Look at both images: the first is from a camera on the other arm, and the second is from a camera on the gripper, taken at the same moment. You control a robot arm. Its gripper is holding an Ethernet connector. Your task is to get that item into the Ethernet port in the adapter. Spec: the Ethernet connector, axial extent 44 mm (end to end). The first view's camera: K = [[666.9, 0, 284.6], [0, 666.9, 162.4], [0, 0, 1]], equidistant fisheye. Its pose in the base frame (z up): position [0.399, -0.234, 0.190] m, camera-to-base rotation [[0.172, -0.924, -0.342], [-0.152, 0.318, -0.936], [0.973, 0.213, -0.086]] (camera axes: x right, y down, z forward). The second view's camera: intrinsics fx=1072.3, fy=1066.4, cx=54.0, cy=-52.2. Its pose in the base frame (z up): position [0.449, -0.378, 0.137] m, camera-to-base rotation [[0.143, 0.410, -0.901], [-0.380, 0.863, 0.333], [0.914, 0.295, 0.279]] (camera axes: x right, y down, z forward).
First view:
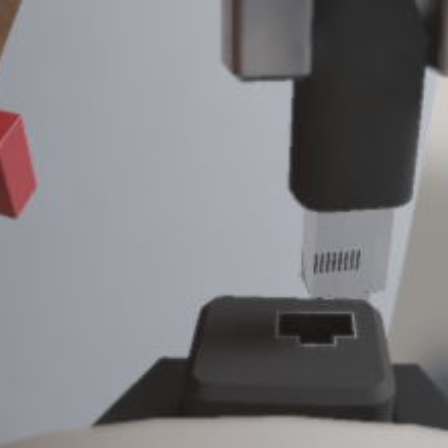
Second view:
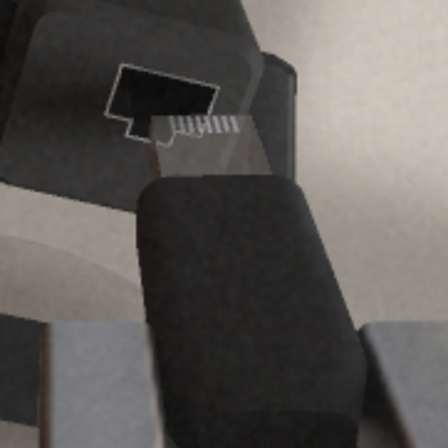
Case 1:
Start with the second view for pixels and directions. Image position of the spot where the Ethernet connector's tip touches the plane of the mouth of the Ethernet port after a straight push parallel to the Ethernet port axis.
(191, 106)

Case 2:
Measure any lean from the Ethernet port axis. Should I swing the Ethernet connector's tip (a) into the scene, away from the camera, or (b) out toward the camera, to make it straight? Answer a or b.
a

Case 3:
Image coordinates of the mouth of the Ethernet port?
(161, 100)

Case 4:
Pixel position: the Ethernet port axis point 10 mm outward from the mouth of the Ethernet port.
(170, 144)

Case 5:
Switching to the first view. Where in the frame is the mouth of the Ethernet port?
(315, 324)

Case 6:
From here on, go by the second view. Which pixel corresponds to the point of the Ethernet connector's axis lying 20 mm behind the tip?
(226, 249)

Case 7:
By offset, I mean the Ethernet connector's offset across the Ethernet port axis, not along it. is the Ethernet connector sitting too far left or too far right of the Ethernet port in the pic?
too far right

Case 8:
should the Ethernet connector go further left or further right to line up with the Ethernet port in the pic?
further left

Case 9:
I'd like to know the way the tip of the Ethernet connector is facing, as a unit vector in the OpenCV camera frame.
[-0.01, -0.39, 0.92]

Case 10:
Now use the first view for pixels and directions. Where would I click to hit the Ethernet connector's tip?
(342, 284)

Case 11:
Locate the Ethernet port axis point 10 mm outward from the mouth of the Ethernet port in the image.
(318, 269)

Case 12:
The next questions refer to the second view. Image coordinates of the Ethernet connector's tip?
(199, 138)

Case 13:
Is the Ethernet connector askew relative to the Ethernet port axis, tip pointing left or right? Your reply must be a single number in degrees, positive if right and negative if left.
0

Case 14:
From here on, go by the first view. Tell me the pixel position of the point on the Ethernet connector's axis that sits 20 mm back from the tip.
(352, 162)

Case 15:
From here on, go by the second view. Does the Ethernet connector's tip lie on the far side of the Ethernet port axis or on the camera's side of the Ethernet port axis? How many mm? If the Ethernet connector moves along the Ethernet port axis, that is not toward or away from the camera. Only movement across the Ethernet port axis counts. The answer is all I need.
2 mm to the far side

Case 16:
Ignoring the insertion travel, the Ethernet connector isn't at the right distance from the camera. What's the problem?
It's too far from the camera.

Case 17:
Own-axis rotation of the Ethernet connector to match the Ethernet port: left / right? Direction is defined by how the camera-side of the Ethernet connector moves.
right

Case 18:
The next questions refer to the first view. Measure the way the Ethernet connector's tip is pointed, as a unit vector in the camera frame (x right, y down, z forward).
[-0.04, 0.94, 0.35]

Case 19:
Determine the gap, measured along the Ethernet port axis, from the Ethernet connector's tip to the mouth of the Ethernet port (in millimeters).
7

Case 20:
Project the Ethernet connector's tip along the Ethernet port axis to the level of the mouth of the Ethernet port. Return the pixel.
(339, 324)
